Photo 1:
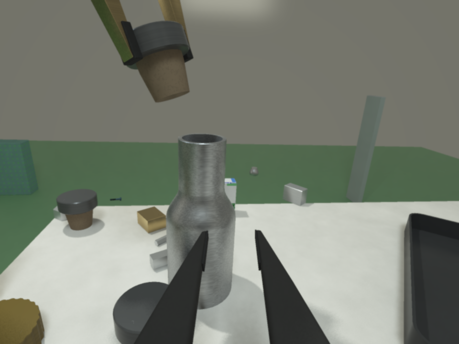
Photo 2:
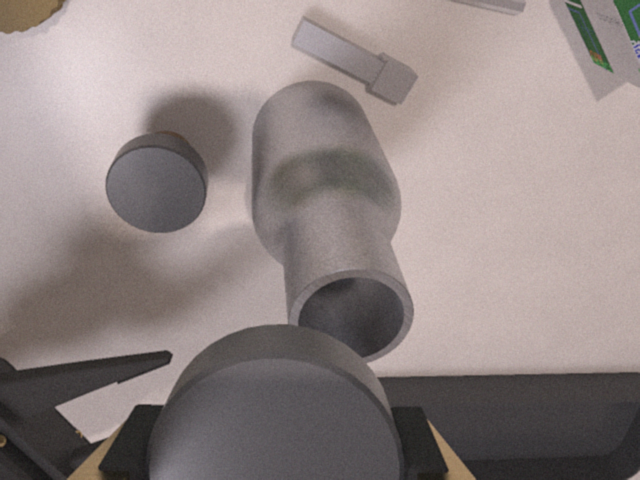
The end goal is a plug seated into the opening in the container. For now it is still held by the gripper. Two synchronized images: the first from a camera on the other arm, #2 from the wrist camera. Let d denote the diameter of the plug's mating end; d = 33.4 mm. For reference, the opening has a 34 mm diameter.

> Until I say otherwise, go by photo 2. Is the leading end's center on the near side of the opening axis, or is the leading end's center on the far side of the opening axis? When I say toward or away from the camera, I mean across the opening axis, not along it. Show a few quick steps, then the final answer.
Photo 2: leading end at (282, 373), opening at (351, 320)
Photo 1: leading end at (172, 96), opening at (202, 138)
Let g be the gap along the axis, d the offset away from photo 2's camera, and s the offset to the right in photo 2
s ≈ -21.3 mm
In photo 2 it looks 9.4 mm out along the axis: 0.66 g + 0.75 d + 0.07 s = 9.4
In photo 1 it looks 29.8 mm out along the axis: 0.98 g - 0.1 d + 0.19 s = 29.8
Solving: g = 33.1 mm, d = -14.6 mm
=> Near side

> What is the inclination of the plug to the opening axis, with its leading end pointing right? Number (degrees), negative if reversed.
1

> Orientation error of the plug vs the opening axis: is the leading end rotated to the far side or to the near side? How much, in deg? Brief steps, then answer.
Leading end at (282, 373)
30 mm back along its center line: (278, 435)
If it were straight, that would be at (289, 477)
The difference has a component of 34.9 px to the near side
At about 3.16 px/mm, that's 34.9 / 3.16 = 11.0 mm
Its rear end leans asin(11.0 / 30) = 22° that way, so its leading end points to the far side
=> 22° to the far side

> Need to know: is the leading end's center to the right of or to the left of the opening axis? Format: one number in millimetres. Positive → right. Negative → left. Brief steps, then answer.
Leading end at (282, 373), opening at (351, 320)
Gap along the axis ≈ 33.2 mm
Pushed straight in, it lands at (278, 294)
Its miss has a component of 68.6 px left
Scale that way ≈ 3.22 px/mm
Offset = 68.6 / 3.22 = 21.3 mm
=> -21.3
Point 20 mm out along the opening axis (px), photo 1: (202, 113)
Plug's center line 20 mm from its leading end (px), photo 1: (163, 69)
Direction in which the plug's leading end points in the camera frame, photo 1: [0.31, 0.93, 0.20]
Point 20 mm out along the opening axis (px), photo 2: (361, 365)
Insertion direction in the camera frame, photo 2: [-0.08, -0.52, 0.85]
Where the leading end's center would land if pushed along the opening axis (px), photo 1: (173, 140)

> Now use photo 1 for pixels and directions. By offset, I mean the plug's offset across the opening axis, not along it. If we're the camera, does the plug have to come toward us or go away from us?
away from us

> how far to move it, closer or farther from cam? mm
farther, 11.3 mm

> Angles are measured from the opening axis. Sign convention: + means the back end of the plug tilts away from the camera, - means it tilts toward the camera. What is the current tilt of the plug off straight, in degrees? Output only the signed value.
+10

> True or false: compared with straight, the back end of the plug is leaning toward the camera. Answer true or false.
false
